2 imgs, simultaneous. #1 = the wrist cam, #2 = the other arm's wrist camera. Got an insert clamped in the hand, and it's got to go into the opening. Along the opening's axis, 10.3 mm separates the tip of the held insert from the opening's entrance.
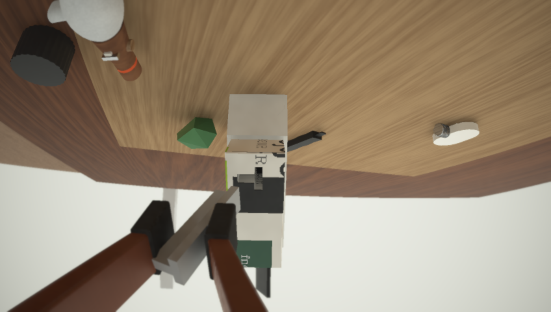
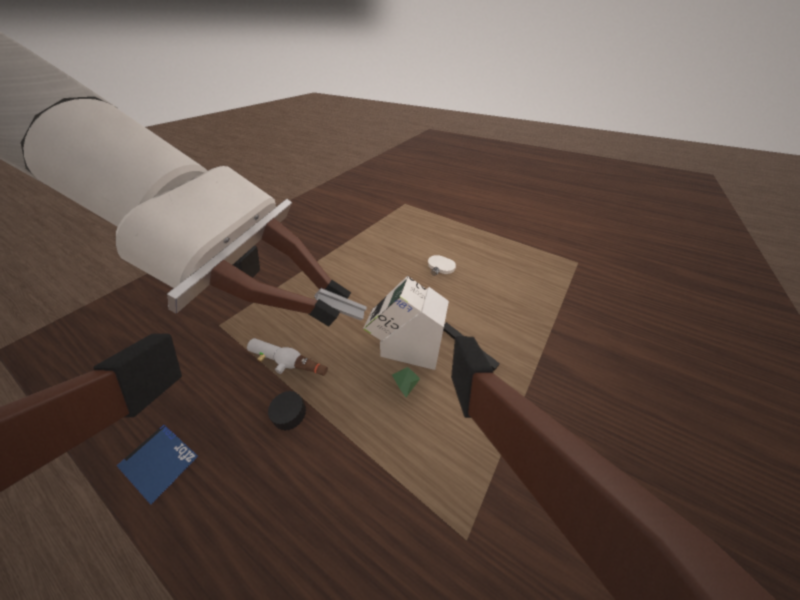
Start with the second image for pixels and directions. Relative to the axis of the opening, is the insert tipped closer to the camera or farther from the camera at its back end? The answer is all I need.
closer

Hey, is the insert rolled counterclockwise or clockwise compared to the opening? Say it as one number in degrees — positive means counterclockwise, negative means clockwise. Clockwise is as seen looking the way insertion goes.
0

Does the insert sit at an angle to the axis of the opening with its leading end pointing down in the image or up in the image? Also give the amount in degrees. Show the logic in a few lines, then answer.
Leading end at (362, 314)
30 mm back along its center line: (333, 303)
If it were straight, that would be at (335, 296)
The difference has a component of 6.2 px down in the image
At about 1.13 px/mm, that's 6.2 / 1.13 = 5.5 mm
Its back end leans asin(5.5 / 30) = 11° that way, so its leading end points up in the image
Answer: up, 11°

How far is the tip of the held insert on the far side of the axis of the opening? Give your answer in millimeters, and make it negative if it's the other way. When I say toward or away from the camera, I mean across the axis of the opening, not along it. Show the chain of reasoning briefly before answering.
The second image: leading end at (362, 314), opening at (372, 314)
The first image: leading end at (227, 196), opening at (249, 178)
Let g be the gap along the axis, d the offset away from the second image's camera, and s the offset downward in the second image
s ≈ 4.7 mm
In the second image it looks 8.3 mm out along the axis: 0.98 g + 0.2 d = 8.3
In the first image it looks 9.0 mm out along the axis: 0.4 g - 0.81 d - 0.44 s = 9.0
Solving: g = 10.2 mm, d = -8.6 mm
Answer: -8.6
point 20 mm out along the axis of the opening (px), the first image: (246, 198)
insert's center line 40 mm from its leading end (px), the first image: (176, 256)
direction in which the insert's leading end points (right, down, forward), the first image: [0.31, -0.41, 0.86]
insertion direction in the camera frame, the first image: [-0.02, -0.32, 0.95]
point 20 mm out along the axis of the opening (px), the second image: (355, 303)
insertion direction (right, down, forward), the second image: [0.80, 0.56, 0.23]
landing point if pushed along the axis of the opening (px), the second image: (371, 320)
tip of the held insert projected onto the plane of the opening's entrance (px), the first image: (230, 186)

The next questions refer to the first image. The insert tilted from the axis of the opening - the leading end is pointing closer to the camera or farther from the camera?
closer

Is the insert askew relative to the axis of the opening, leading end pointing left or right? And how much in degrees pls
right, 17°
